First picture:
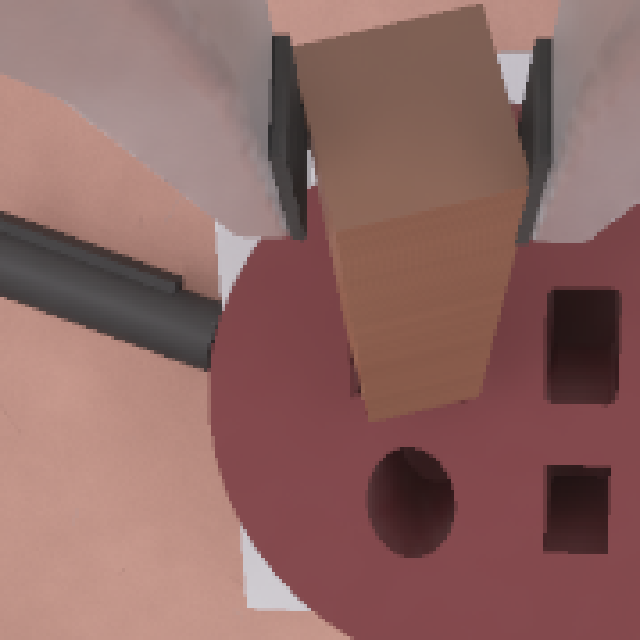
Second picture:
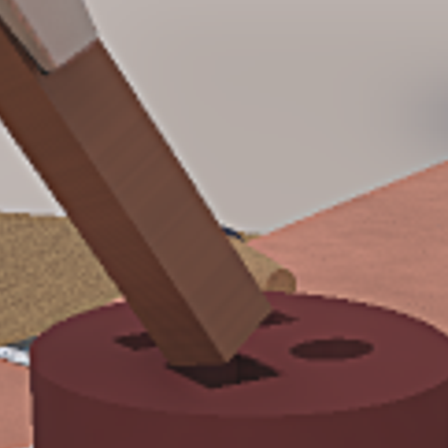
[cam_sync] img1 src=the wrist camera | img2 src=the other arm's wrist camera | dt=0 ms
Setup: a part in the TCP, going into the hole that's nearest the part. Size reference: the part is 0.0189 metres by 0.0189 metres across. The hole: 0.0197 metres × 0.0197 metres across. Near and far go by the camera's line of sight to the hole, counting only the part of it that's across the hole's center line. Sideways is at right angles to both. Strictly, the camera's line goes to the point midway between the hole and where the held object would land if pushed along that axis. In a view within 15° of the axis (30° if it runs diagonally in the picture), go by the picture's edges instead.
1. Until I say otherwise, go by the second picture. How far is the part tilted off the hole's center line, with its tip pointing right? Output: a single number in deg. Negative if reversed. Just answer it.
30
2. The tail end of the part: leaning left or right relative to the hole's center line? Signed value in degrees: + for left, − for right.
30
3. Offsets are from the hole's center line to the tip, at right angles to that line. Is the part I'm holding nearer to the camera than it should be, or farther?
It's farther than it should be.
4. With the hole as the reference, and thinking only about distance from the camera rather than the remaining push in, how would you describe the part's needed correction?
Closer to the camera
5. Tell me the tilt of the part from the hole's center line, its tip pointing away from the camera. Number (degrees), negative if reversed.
11
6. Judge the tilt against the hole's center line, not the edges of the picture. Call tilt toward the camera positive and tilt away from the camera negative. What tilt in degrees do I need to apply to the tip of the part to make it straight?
+11°
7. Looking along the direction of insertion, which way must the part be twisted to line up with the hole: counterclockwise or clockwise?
clockwise
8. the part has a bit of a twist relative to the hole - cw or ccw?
ccw
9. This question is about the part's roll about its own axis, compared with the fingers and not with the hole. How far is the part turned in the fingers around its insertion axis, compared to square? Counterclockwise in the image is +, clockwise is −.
15°
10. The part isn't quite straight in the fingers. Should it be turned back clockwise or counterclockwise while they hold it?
It should be turned back clockwise, 15 degrees.
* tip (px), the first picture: (410, 356)
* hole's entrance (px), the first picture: (406, 344)
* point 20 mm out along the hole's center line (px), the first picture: (387, 378)
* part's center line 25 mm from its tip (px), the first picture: (410, 313)
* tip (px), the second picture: (221, 337)
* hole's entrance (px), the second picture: (225, 369)
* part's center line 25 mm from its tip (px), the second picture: (163, 249)
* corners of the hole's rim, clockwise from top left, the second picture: (165, 365), (237, 351), (285, 373), (211, 388)
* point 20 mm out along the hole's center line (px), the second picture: (225, 283)
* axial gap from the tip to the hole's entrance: 7.0 mm
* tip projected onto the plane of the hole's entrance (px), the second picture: (221, 367)
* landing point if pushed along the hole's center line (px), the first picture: (416, 345)
